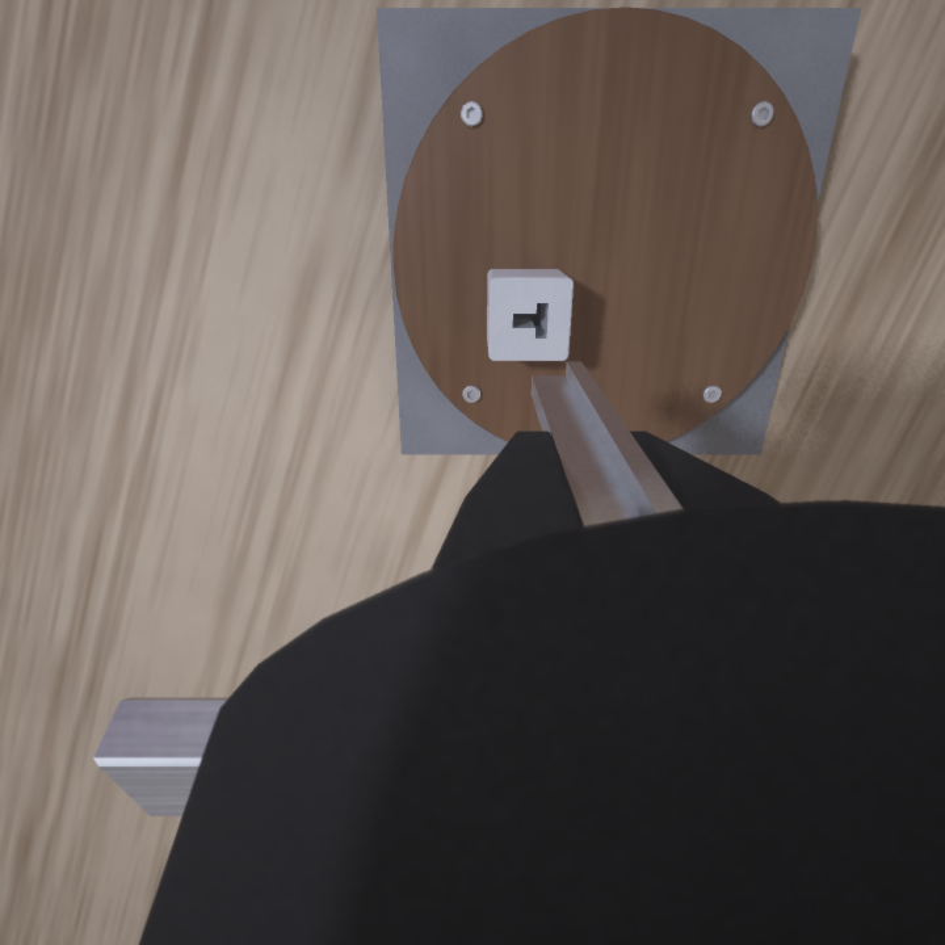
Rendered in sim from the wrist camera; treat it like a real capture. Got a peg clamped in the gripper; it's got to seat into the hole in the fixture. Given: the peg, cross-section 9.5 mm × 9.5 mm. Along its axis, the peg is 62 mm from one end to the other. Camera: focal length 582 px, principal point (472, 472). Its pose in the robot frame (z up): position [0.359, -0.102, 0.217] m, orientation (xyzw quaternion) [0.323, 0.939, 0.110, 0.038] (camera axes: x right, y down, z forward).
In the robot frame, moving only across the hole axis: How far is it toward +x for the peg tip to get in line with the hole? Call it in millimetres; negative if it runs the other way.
-1

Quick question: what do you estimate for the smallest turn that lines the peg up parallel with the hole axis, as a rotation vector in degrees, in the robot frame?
[0, 0, 0]

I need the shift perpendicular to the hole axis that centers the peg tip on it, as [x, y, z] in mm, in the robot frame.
[-1.4, -1.6, 0.4]

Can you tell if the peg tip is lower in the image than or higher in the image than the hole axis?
Lower

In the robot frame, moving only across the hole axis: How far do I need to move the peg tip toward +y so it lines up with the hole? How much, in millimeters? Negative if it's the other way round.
-2

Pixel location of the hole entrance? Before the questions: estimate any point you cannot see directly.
(530, 320)

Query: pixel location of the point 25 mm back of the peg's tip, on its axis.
(575, 429)

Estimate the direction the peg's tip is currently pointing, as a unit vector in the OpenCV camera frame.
[0.00, -0.42, 0.91]

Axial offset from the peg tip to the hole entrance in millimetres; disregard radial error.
Unclear when looking along the axis: roughly 54 to 72 mm. A look from the side would settle it.

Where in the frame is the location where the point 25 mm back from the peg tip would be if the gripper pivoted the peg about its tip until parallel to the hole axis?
(575, 429)

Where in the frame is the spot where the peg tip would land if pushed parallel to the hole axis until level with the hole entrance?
(529, 328)
